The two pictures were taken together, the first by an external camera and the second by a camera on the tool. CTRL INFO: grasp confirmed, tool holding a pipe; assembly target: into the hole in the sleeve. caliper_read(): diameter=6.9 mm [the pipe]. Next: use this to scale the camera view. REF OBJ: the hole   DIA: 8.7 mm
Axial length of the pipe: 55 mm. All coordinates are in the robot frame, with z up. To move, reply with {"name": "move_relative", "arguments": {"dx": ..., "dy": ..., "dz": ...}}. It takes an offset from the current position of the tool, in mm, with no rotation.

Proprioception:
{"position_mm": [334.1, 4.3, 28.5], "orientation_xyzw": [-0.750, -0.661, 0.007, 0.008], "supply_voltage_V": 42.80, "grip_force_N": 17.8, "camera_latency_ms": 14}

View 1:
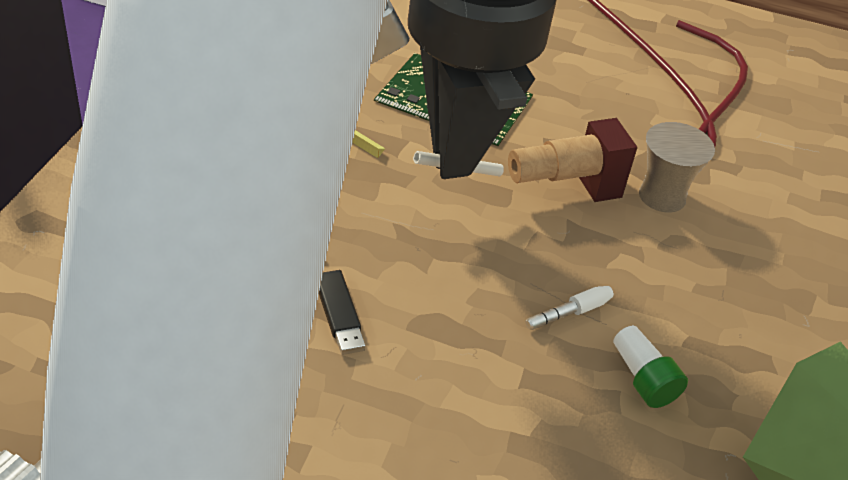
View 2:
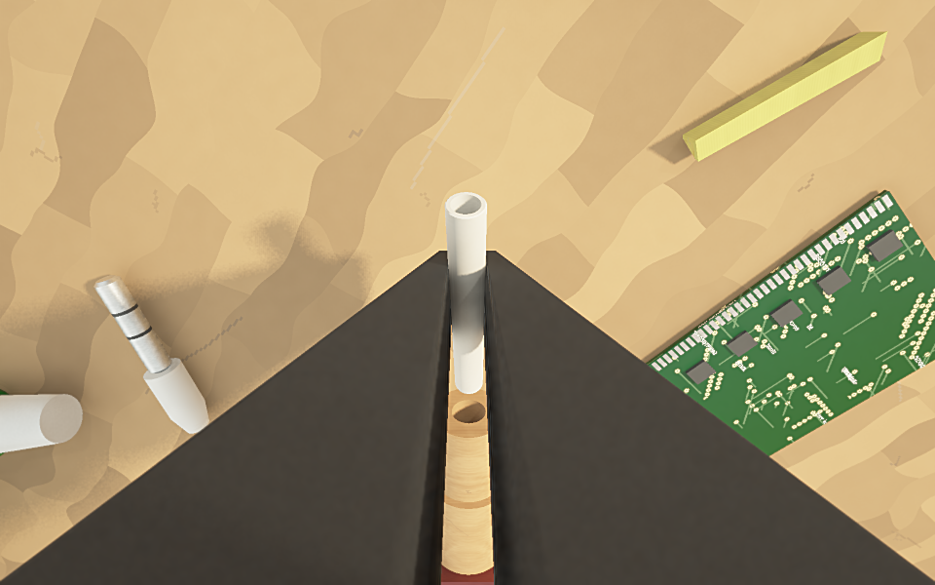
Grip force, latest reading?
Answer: 17.8 N

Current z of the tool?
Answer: 28.5 mm
